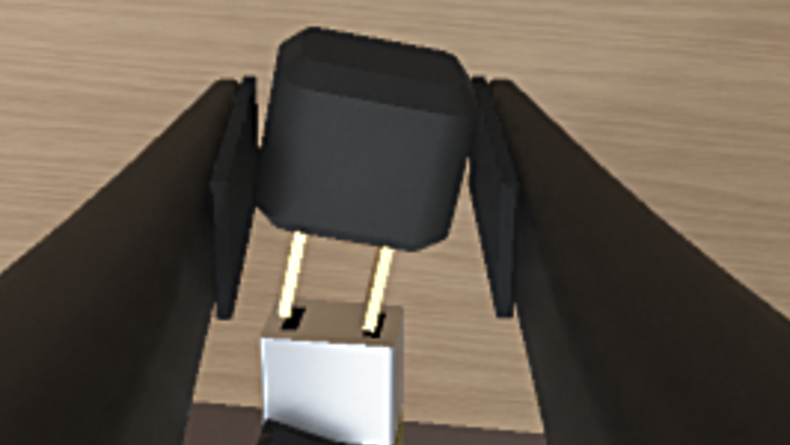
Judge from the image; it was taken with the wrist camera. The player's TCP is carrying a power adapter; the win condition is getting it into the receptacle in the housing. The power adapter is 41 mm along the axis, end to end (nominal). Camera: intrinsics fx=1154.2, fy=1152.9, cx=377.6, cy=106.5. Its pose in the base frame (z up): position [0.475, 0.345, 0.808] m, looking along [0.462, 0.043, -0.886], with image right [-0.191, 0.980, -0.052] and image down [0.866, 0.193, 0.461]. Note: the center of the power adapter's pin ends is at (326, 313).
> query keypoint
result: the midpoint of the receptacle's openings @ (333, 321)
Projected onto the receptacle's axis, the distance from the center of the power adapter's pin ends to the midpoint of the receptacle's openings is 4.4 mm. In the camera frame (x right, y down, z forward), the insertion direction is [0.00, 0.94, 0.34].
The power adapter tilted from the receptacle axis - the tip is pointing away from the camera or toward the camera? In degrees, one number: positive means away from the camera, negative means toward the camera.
1.6
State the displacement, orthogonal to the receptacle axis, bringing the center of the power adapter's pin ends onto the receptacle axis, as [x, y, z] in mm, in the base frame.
[0.6, 0.7, -5.1]
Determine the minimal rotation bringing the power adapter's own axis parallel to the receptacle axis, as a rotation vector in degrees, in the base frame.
[-1, -1, 11]
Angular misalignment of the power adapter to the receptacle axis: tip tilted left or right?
left
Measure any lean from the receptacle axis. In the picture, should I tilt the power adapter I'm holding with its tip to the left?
No
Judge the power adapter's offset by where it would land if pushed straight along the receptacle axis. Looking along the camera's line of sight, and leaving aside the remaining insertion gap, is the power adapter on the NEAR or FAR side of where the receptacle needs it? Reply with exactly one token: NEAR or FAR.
NEAR
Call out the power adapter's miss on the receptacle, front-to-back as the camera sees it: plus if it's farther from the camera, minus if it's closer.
-5.1 mm
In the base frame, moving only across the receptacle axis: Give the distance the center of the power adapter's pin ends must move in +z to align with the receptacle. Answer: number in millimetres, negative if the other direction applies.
-5.1
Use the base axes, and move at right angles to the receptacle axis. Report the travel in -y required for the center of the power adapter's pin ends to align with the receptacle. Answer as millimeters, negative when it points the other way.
-0.7
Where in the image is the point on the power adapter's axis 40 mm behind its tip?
(380, 64)
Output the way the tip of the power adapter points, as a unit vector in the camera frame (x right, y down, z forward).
[-0.20, 0.92, 0.35]
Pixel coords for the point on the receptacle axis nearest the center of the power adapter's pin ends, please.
(333, 296)
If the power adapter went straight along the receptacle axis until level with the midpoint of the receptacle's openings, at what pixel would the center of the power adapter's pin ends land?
(326, 339)
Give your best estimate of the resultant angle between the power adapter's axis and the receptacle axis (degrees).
11.5 degrees
